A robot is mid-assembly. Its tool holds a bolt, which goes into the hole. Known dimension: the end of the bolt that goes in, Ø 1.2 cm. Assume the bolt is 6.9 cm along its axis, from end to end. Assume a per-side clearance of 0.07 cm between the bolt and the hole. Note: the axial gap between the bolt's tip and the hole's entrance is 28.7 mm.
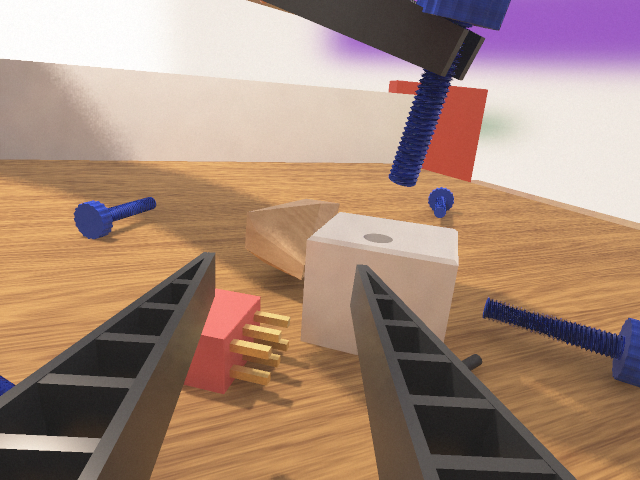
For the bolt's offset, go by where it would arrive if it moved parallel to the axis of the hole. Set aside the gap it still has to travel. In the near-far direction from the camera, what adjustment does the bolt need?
Move it farther from the camera.
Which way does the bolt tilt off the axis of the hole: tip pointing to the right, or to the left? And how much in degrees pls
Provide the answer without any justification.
left, 10°
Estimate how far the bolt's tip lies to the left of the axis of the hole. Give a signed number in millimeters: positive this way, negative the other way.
-6.9
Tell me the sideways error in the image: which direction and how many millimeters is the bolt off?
Right, 6.9 mm
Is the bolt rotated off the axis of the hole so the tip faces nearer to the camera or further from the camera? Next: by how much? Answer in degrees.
further, 10°
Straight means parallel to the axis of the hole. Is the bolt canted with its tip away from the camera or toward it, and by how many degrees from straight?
Tip away from the camera, 10°
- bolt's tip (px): x=401, y=181
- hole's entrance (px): x=378, y=238
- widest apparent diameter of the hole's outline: 29 px
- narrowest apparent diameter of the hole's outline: 9 px
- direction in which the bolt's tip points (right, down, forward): [-0.20, 0.84, 0.50]
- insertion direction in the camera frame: [-0.07, 0.95, 0.31]
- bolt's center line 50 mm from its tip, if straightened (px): x=419, y=47
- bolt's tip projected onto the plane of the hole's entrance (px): x=393, y=246
